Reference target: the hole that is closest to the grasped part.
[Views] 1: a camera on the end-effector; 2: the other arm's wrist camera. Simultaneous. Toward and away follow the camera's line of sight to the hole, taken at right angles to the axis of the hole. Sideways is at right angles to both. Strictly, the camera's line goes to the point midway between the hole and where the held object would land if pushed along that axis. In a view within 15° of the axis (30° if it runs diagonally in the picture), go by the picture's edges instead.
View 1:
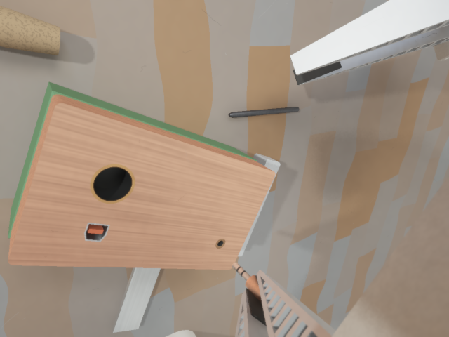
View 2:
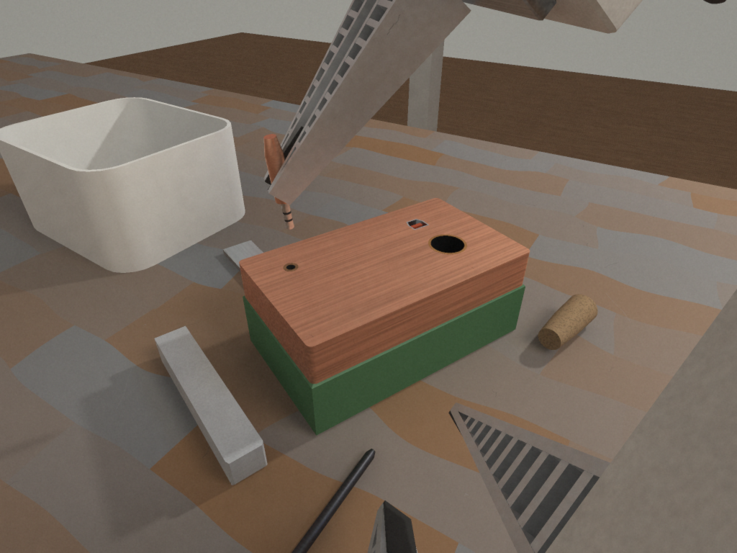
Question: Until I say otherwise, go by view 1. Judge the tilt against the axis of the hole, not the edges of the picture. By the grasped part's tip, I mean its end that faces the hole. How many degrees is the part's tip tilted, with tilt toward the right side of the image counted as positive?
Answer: -2.7°
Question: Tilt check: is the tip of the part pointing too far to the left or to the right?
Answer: left
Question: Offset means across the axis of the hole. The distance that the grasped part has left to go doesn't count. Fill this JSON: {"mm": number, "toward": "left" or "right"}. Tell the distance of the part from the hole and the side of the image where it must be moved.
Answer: {"mm": 2.0, "toward": "right"}
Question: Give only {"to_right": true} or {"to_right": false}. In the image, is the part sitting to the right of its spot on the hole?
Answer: {"to_right": false}
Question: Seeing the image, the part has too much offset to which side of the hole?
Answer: The left
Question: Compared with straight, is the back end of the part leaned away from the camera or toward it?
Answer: Away from the camera
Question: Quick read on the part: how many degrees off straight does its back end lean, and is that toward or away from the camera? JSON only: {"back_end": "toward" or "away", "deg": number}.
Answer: {"back_end": "away", "deg": 5.4}
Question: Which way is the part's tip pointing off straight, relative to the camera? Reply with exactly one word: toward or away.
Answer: toward
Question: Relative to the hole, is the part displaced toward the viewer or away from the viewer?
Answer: Toward the viewer
